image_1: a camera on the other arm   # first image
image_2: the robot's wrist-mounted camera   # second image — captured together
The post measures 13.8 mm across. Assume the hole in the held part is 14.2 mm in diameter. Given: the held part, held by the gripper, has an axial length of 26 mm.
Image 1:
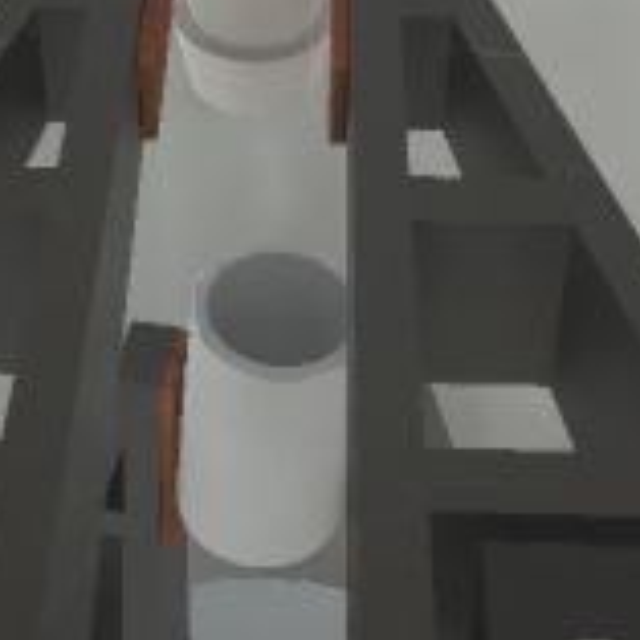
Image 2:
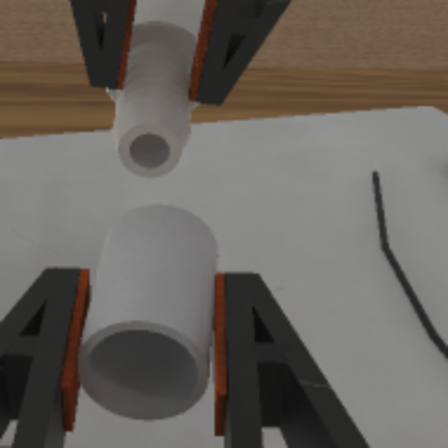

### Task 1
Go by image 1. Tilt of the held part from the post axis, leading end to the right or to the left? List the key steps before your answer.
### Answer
Leading end at (280, 307)
20 mm back along its center line: (264, 452)
If it were straight, that would be at (276, 454)
The difference has a component of 11.4 px to the left
At about 10.0 px/mm, that's 11.4 / 10.0 = 1.1 mm
Its tail end leans asin(1.1 / 20) = 3° that way, so its leading end points to the right
Answer: right
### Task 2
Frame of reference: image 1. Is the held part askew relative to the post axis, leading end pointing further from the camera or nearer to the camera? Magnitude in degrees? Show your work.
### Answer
Leading end at (280, 307)
20 mm back along its center line: (264, 452)
If it were straight, that would be at (276, 454)
The difference has a component of 1.6 px further from the camera
At about 8.37 px/mm, that's 1.6 / 8.37 = 0.2 mm
Its tail end leans asin(0.2 / 20) = 1° that way, so its leading end points nearer to the camera
Answer: 1 deg nearer
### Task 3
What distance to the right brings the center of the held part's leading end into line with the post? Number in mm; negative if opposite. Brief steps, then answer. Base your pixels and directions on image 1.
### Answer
Leading end at (280, 307), post at (252, 75)
Gap along the axis ≈ 27.6 mm
Pushed straight on, it lands at (288, 76)
Its miss has a component of 35.3 px to the right
Scale that way ≈ 11.4 px/mm
Offset = 35.3 / 11.4 = 3.1 mm
Answer: -3.1
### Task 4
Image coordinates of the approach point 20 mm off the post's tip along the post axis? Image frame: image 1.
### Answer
(249, 247)
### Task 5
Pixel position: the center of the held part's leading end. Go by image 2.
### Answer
(161, 250)
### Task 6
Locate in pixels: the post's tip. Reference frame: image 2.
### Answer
(149, 151)
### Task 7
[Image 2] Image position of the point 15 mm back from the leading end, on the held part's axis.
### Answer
(151, 316)
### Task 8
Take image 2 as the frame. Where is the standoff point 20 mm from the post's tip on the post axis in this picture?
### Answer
(143, 217)
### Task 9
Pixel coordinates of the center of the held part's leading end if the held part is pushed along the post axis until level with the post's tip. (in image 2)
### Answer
(167, 154)
